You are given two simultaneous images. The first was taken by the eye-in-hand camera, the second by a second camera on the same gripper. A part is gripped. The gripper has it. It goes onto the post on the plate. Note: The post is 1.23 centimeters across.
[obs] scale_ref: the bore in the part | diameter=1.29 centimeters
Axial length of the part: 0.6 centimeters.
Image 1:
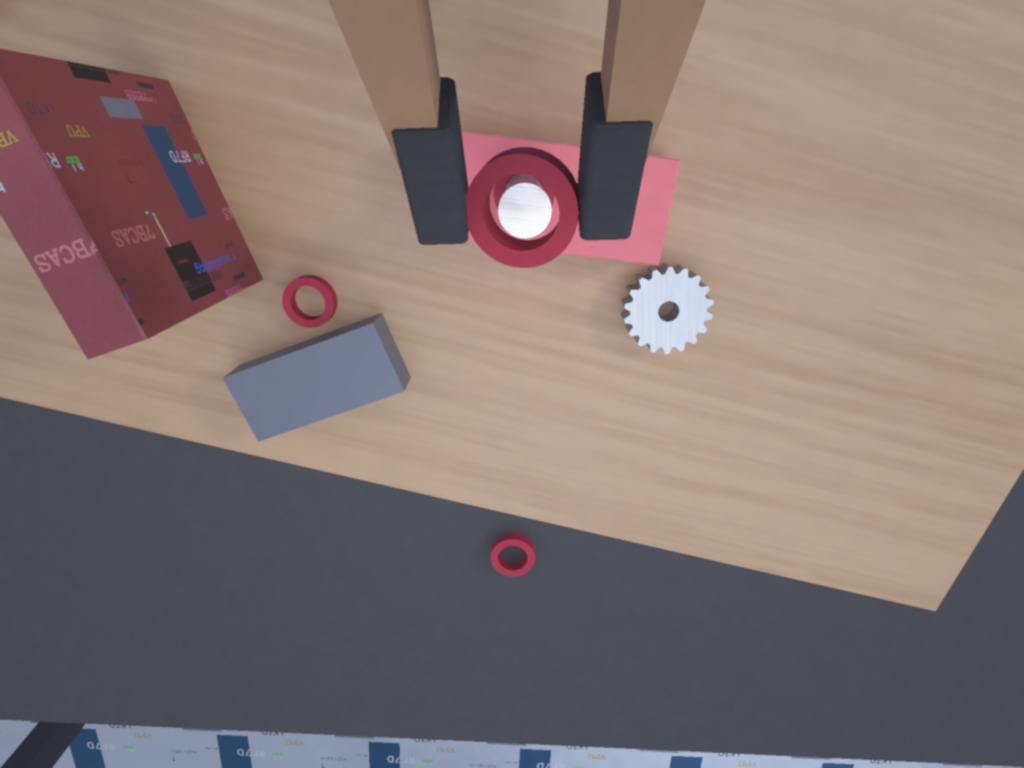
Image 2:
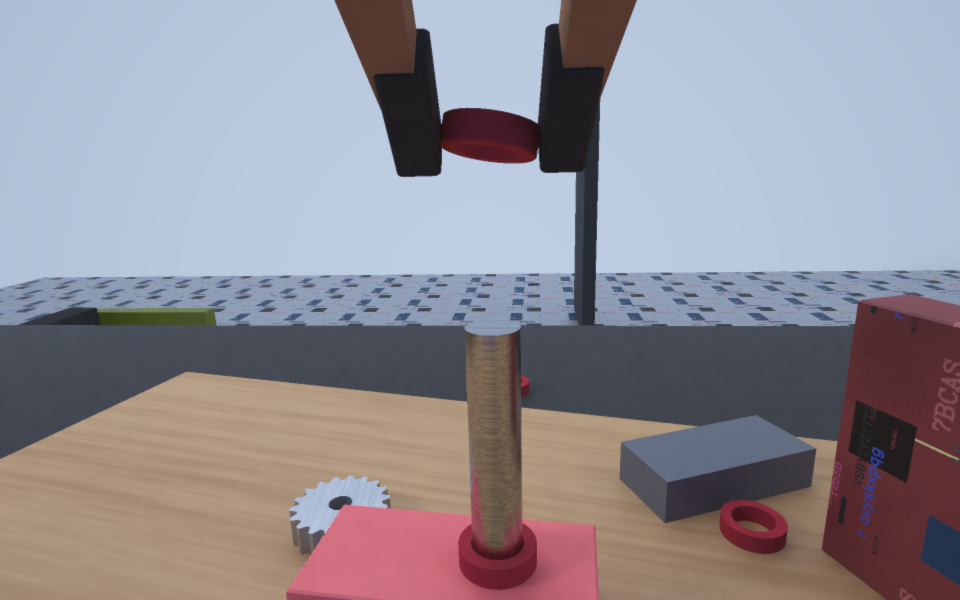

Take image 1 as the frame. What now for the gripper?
Swing the part's tail end 9° to the right and 11° toward the top of the picture, pivoting on its leading end. Move the part 4.6 mm toward the bottom of the picture. Then push it straight on.
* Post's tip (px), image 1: (524, 210)
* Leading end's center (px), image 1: (525, 204)
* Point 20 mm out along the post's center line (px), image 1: (525, 220)
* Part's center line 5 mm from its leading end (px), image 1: (521, 212)
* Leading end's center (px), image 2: (487, 152)
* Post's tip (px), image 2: (492, 326)
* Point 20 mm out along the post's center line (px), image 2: (490, 235)
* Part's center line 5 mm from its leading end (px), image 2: (491, 126)
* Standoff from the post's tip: 36.8 mm
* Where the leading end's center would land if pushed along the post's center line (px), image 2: (491, 333)
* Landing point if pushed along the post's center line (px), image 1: (524, 190)

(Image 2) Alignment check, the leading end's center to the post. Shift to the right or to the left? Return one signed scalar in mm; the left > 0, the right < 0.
-0.2

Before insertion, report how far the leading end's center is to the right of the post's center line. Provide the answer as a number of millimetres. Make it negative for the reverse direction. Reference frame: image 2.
-0.2
